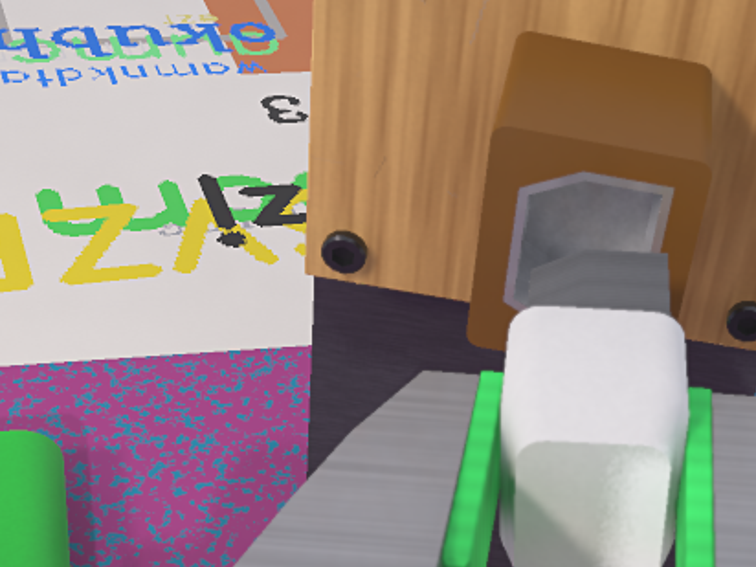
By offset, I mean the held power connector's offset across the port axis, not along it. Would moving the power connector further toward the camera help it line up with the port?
Yes

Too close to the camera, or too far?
Too far.

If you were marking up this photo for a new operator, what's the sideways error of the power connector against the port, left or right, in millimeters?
Right, 2.2 mm

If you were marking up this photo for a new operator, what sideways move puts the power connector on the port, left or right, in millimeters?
Left, 2.2 mm

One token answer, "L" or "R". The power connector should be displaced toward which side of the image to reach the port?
L

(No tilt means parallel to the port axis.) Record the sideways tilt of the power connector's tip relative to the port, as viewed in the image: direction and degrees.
Left, 2.8°

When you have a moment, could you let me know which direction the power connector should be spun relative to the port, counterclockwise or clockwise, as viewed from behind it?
Clockwise

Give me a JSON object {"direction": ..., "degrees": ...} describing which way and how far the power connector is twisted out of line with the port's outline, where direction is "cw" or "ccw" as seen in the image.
{"direction": "ccw", "degrees": 6.0}

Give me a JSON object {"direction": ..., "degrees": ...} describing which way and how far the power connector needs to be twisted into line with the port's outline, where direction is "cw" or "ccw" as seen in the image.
{"direction": "cw", "degrees": 6.0}
